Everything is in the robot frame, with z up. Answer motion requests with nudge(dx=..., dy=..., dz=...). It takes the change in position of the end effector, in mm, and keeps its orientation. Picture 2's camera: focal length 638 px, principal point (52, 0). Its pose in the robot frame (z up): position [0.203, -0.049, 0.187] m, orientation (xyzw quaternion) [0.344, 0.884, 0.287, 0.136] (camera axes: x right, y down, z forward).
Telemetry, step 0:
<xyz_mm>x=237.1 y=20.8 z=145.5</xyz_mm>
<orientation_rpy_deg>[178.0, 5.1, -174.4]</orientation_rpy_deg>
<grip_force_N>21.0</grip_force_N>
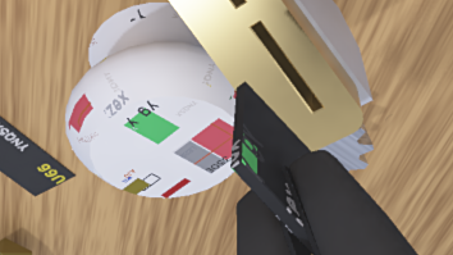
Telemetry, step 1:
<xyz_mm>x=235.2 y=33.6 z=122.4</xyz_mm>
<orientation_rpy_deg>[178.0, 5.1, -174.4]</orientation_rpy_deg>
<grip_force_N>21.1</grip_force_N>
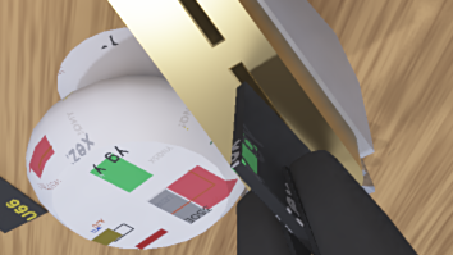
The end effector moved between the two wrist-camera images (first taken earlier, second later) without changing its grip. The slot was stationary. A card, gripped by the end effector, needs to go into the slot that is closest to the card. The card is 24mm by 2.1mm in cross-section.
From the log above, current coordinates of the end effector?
x=235.2 y=33.6 z=122.4
